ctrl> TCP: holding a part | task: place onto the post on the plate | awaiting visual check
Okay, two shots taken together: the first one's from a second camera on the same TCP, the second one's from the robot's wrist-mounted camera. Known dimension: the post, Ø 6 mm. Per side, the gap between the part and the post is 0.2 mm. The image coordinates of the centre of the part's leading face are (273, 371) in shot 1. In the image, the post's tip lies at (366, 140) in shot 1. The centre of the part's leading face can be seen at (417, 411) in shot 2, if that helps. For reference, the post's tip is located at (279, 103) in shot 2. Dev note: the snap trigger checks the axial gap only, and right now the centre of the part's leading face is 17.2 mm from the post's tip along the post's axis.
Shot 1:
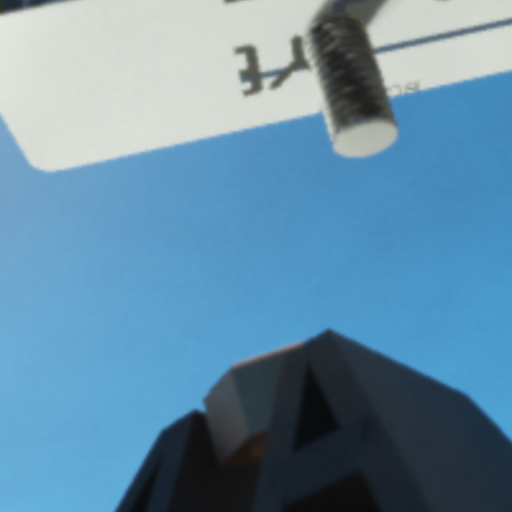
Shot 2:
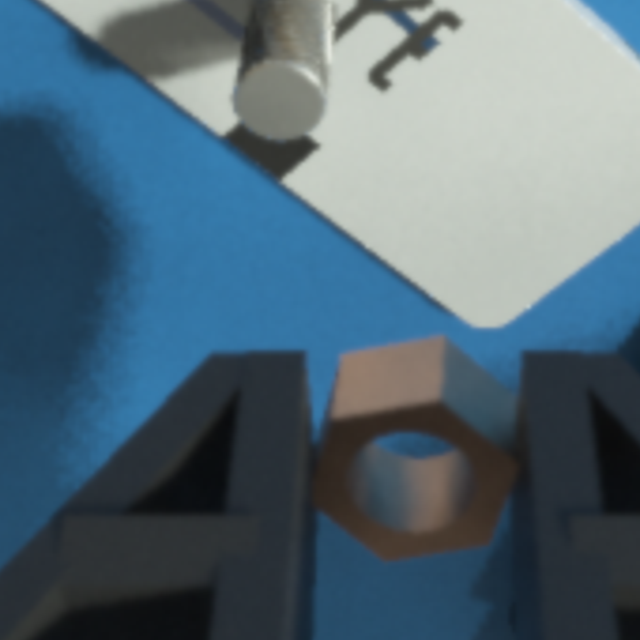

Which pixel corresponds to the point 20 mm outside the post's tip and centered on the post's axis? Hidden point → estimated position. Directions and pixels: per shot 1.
(434, 369)

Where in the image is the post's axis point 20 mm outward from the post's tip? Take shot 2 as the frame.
(246, 335)

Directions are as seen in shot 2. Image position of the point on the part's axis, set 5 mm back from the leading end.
(411, 481)

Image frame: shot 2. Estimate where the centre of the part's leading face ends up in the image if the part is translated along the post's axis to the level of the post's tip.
(417, 207)

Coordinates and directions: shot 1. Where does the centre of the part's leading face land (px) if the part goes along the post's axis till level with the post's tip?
(232, 171)

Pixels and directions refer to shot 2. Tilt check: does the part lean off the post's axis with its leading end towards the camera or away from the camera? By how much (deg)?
4° away

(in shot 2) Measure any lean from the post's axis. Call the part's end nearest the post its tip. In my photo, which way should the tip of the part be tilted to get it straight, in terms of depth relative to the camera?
Toward the camera

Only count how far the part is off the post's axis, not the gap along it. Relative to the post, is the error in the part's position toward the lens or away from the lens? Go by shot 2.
Away from the lens

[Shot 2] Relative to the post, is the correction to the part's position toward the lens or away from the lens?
Toward the lens

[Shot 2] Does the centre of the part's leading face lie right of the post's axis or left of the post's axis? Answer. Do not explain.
right
